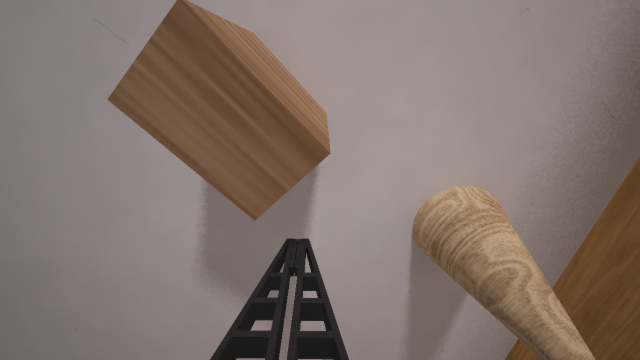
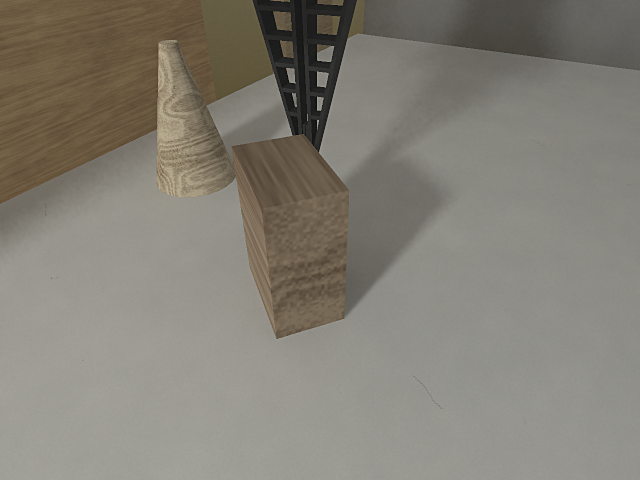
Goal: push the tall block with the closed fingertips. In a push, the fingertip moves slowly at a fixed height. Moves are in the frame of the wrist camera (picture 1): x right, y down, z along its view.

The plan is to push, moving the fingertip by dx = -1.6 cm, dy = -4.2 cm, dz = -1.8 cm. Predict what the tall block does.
It slides, and turns clockwise by about 10° (seen from above).

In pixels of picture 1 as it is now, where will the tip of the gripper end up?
[251, 142]
